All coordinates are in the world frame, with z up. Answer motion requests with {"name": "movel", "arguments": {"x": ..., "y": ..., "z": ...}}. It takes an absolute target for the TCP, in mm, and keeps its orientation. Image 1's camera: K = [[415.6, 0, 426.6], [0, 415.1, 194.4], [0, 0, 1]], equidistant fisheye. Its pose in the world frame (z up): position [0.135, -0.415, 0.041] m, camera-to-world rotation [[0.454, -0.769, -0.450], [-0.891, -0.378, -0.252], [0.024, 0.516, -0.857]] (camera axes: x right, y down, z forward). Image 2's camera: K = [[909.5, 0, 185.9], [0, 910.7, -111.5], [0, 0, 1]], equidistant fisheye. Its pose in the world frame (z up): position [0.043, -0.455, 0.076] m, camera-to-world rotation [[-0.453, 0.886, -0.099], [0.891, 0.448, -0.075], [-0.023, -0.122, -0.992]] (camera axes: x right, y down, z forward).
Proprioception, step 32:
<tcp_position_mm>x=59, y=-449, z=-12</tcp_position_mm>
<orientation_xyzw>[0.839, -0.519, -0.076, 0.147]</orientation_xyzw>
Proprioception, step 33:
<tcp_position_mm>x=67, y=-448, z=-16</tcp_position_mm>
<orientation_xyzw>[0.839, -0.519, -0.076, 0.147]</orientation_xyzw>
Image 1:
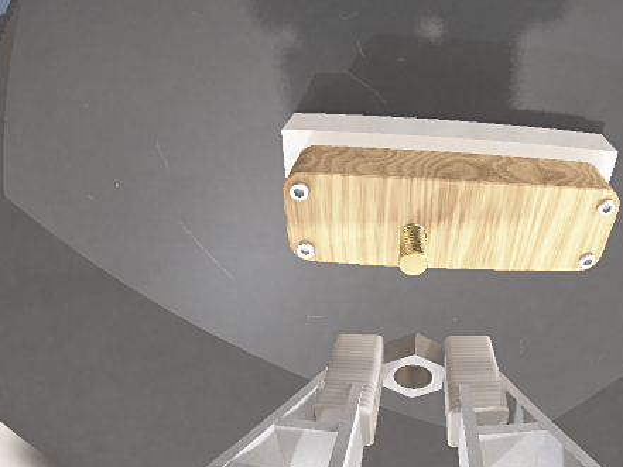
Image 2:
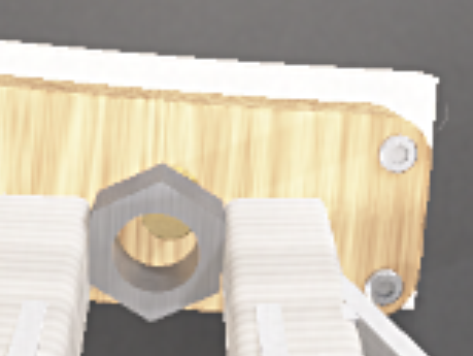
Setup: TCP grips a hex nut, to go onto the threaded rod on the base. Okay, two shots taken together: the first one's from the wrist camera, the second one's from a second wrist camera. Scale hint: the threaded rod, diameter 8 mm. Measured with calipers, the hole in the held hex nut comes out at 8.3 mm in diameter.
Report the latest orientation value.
[0.839, -0.519, -0.076, 0.147]
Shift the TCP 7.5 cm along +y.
{"name": "movel", "arguments": {"x": 67, "y": -373, "z": -16}}
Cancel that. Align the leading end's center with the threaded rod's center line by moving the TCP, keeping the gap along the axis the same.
{"name": "movel", "arguments": {"x": 71, "y": -446, "z": -16}}
